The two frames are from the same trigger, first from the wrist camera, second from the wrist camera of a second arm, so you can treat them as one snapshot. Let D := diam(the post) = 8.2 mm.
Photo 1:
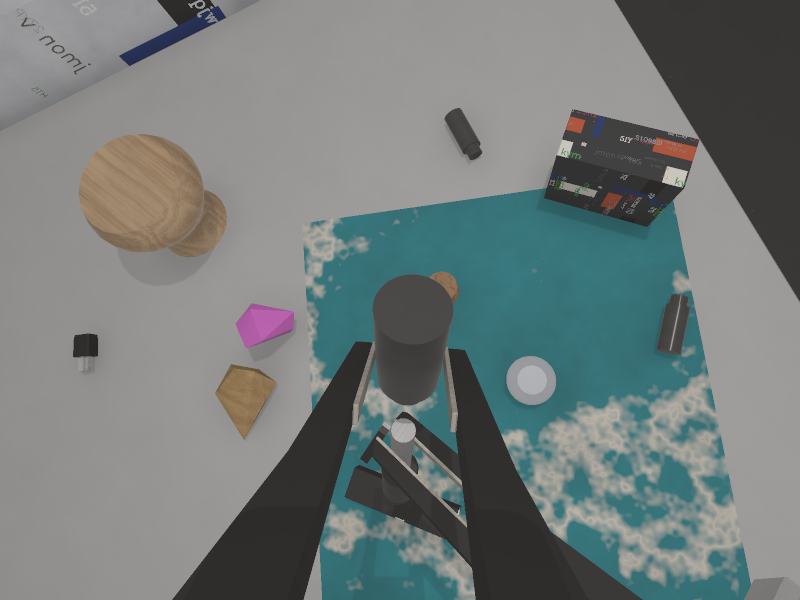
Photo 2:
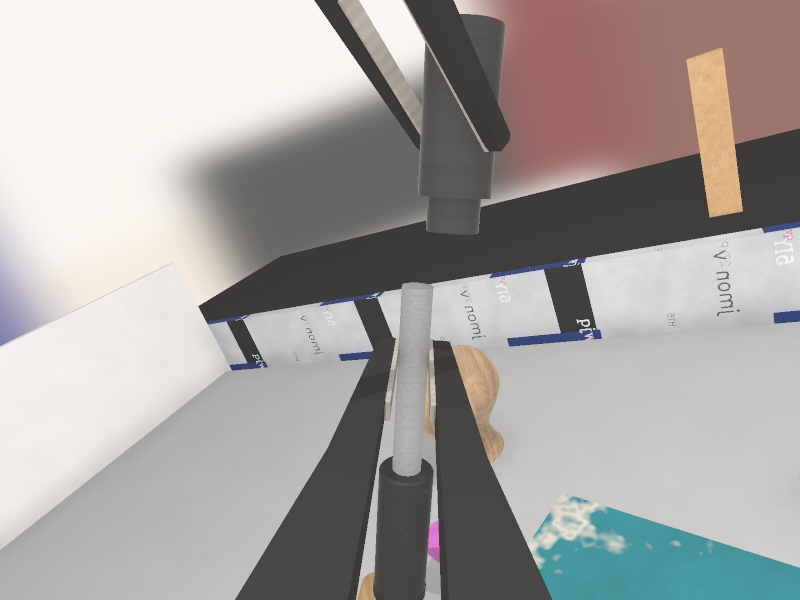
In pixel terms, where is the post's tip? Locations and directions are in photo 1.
[403, 430]
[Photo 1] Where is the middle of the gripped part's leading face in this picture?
[407, 384]
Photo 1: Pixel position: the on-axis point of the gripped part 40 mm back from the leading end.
[411, 326]
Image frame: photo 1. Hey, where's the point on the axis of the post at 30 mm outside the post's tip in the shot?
[406, 398]
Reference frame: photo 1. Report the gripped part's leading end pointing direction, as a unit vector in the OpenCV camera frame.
[-0.02, 0.51, 0.86]
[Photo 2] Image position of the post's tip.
[417, 285]
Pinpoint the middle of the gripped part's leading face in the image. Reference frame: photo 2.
[452, 231]
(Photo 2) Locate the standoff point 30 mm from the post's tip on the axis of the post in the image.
[424, 166]
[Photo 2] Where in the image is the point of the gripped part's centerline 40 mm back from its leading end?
[462, 68]
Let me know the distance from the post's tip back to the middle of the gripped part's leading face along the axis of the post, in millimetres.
13.8 mm
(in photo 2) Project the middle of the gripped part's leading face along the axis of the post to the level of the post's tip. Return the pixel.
[448, 282]
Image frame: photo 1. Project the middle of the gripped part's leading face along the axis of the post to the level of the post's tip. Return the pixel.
[405, 400]
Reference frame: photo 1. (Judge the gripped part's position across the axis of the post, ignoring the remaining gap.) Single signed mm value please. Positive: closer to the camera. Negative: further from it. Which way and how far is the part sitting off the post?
-10.6
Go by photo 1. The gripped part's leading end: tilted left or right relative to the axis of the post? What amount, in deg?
Right, 0.3 degrees
